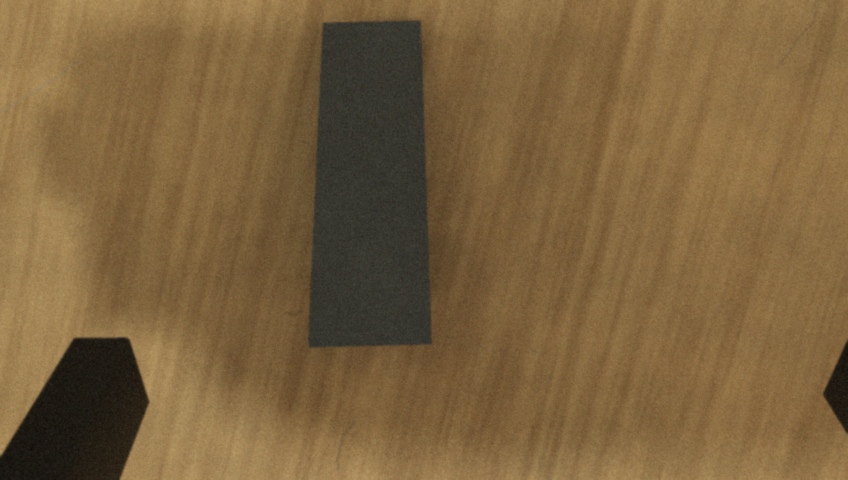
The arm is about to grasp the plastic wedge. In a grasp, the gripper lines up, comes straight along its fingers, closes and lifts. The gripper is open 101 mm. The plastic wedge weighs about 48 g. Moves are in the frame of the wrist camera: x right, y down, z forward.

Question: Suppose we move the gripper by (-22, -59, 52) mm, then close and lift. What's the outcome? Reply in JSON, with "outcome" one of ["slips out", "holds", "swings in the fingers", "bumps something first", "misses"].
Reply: {"outcome": "misses"}
